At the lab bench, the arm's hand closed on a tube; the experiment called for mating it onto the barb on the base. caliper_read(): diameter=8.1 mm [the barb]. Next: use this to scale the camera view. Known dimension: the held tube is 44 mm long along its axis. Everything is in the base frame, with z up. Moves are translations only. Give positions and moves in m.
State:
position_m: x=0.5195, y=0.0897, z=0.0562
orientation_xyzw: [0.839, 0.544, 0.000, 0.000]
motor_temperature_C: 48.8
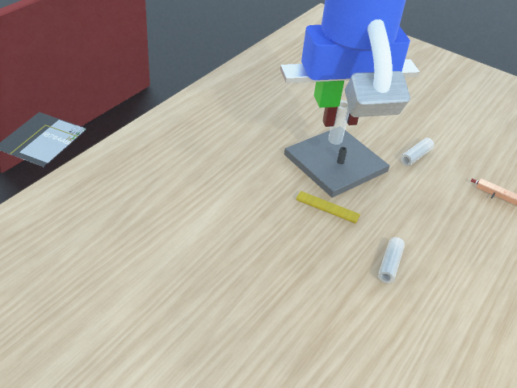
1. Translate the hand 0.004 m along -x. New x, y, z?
x=0.5155, y=0.0897, z=0.0562
